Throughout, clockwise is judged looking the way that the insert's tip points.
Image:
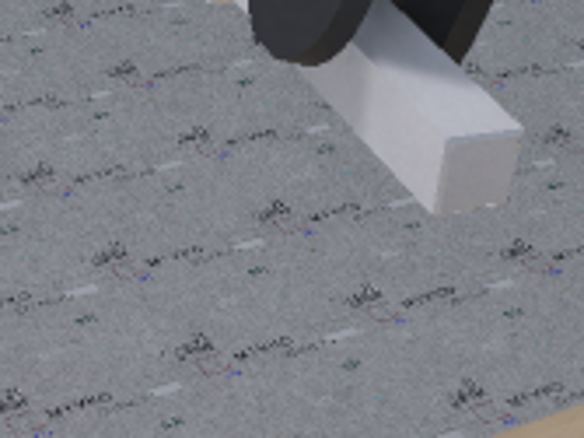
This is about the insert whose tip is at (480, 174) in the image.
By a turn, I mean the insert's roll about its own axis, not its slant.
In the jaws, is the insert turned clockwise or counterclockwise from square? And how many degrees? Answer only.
Clockwise, 18.7 degrees

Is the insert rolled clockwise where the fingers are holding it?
Yes
